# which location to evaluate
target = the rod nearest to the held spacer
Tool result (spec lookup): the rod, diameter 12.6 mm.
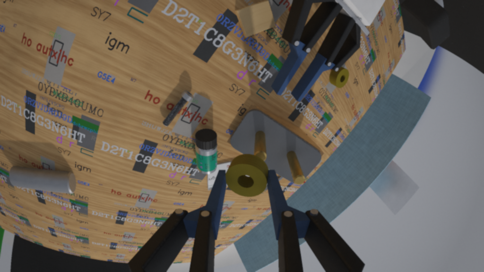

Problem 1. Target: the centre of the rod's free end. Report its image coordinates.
x=260, y=157
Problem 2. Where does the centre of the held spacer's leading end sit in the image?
x=249, y=170
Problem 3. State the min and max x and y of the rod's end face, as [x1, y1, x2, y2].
[254, 152, 265, 161]
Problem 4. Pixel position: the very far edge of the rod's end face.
x=259, y=161
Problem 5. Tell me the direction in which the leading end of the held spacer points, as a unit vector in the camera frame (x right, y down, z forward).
[0.20, -0.40, 0.90]
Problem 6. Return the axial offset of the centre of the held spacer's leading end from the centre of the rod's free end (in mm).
20
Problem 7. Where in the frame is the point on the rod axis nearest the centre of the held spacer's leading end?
x=259, y=168
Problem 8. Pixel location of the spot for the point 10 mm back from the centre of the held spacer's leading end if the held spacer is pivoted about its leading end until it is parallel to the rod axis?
x=248, y=177
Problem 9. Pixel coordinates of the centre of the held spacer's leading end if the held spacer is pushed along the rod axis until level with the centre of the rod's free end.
x=250, y=159
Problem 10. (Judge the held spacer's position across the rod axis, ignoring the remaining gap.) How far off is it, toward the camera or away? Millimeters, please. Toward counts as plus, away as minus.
-3 mm
